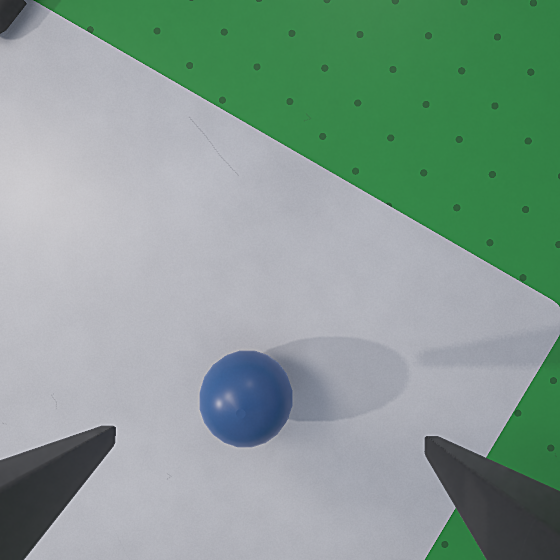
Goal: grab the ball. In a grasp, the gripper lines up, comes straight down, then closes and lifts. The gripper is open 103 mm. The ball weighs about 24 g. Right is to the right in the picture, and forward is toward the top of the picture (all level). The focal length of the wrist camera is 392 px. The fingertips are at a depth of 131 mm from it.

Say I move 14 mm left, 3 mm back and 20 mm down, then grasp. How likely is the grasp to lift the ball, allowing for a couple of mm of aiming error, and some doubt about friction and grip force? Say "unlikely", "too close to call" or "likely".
unlikely
